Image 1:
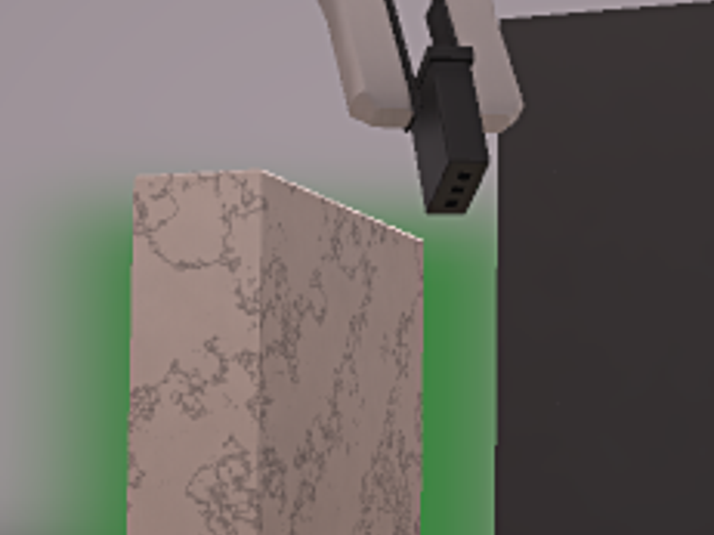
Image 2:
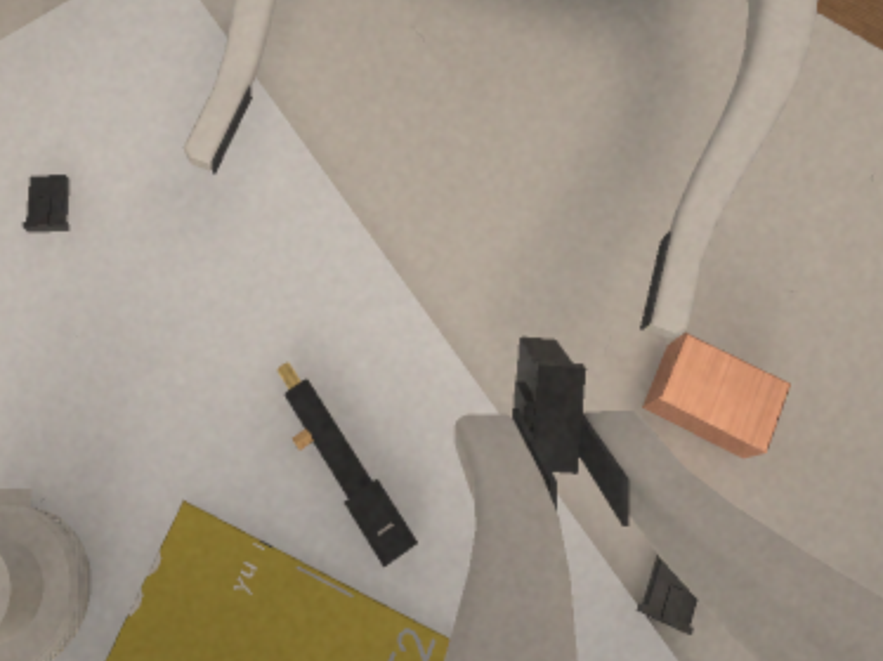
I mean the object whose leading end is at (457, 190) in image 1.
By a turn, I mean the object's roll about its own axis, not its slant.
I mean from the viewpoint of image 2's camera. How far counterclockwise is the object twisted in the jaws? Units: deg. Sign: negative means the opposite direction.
-6

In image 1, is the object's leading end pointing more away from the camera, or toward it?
Toward

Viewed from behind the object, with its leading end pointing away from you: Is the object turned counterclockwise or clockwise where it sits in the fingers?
Clockwise

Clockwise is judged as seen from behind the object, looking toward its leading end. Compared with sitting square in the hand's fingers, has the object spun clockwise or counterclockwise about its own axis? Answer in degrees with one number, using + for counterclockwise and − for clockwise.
-6
